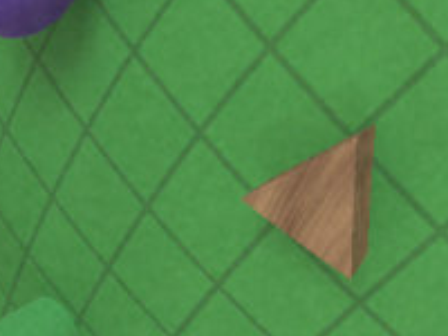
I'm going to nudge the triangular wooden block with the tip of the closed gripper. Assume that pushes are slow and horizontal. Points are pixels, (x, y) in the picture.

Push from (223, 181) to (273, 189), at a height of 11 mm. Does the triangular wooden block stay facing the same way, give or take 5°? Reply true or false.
true

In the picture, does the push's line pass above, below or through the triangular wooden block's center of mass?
Through it

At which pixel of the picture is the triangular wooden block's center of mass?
(324, 196)

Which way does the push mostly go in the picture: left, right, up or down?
right
